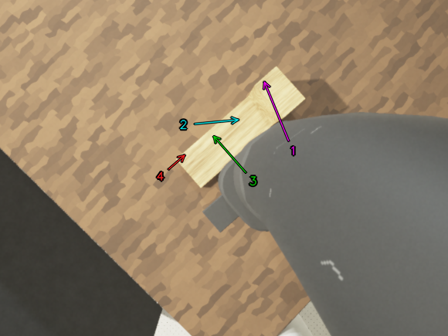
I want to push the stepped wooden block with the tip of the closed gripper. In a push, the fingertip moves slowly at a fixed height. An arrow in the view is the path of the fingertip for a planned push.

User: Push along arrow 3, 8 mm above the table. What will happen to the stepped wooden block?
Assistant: It slides, and turns clockwise by about 35° (seen from above).
